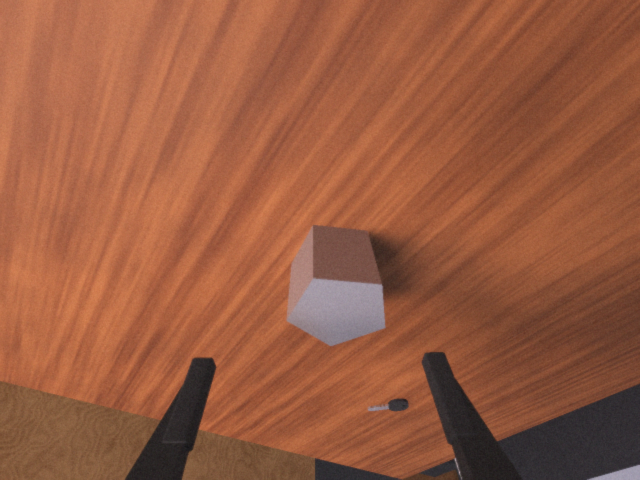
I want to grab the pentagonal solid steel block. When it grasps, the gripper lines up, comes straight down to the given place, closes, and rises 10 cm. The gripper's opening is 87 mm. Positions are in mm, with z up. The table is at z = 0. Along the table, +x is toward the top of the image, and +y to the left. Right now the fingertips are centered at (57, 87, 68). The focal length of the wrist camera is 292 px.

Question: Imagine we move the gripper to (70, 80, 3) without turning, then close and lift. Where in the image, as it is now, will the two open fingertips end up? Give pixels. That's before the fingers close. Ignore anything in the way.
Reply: (253, 244) and (404, 241)

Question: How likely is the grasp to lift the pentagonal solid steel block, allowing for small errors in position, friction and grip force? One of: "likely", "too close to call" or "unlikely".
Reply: likely

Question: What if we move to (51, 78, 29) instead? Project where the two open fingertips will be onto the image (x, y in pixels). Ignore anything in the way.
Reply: (254, 301) and (415, 298)

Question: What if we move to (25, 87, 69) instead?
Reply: (228, 401) and (409, 396)

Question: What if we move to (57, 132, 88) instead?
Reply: (75, 415) and (316, 409)
